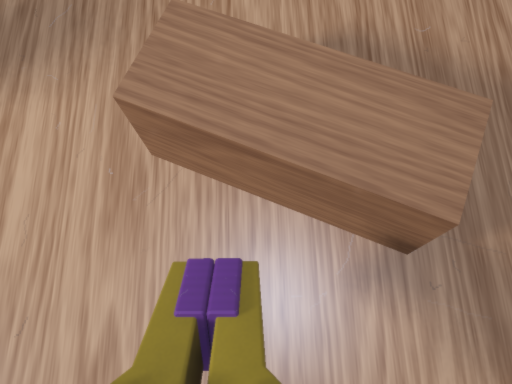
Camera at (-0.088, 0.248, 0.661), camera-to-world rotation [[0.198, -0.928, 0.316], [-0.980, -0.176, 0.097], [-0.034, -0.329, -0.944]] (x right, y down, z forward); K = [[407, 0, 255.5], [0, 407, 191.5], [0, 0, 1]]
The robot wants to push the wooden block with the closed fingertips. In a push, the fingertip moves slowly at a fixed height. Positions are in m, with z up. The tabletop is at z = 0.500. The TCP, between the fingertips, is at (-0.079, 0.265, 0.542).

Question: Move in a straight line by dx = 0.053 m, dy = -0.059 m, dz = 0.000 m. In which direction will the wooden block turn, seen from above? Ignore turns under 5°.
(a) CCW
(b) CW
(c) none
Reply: a
